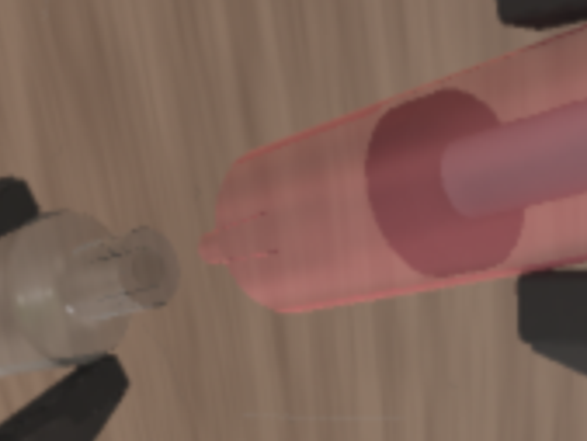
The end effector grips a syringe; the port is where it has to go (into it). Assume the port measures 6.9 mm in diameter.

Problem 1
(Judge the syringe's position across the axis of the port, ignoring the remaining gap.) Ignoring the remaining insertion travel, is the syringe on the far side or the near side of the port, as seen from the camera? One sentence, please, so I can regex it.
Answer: It is on the near side.
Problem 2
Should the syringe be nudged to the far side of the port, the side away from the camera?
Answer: Yes
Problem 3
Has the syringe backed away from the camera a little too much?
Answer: No
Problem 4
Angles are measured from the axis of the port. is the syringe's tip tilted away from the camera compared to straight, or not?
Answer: yes
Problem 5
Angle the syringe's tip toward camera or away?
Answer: toward
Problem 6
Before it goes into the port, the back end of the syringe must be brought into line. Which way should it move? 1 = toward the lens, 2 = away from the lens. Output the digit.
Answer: 2
